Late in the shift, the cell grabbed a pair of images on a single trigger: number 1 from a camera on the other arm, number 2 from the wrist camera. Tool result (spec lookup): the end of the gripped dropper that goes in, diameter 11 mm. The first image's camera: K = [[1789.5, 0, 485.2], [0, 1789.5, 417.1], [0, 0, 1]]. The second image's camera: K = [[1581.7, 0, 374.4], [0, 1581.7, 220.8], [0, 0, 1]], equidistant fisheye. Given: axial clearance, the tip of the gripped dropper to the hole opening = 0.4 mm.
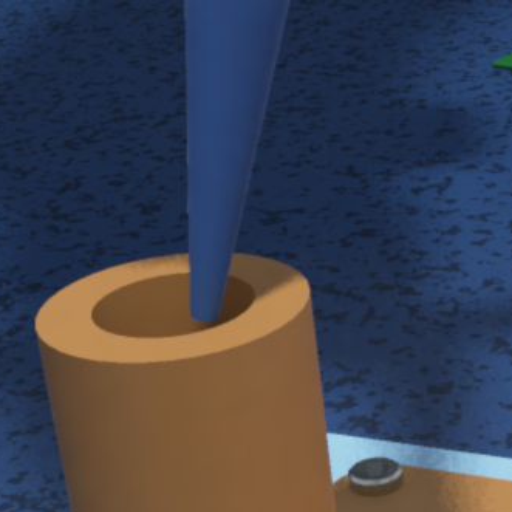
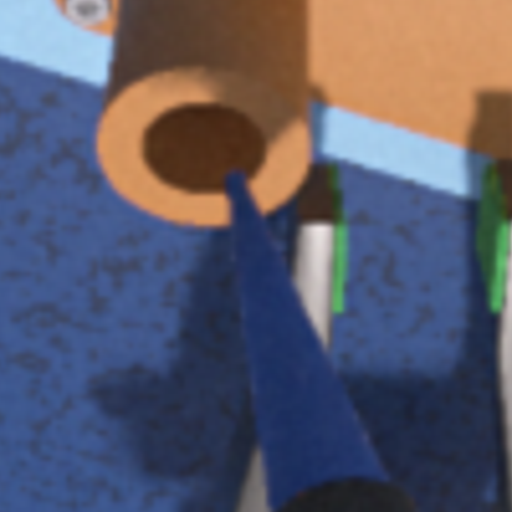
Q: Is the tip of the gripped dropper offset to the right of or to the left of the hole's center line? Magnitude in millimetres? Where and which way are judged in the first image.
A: right, 2.2 mm
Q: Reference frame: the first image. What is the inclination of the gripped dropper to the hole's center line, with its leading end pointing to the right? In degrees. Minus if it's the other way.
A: -13
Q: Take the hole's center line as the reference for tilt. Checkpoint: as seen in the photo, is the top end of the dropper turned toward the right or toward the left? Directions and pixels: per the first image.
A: right
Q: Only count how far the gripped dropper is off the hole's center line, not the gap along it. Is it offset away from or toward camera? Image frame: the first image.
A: Toward
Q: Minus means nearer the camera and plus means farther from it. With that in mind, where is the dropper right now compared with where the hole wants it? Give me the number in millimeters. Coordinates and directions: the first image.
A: -4.2 mm
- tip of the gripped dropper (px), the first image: x=204, y=315
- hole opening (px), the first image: x=173, y=303
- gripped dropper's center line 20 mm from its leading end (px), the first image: x=230, y=63
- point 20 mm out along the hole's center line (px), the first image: x=134, y=54
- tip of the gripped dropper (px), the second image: x=234, y=178
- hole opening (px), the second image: x=203, y=149
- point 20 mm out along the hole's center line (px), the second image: x=193, y=298
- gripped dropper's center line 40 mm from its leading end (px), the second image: x=327, y=494
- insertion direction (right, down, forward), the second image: [-0.03, -0.71, 0.70]
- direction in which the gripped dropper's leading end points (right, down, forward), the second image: [-0.26, -0.69, 0.68]
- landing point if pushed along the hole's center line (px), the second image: x=234, y=176
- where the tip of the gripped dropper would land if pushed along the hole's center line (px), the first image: x=205, y=320
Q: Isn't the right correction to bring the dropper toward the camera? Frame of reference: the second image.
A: Yes
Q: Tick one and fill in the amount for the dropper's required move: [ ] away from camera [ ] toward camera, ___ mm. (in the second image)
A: Toward camera, 3.4 mm
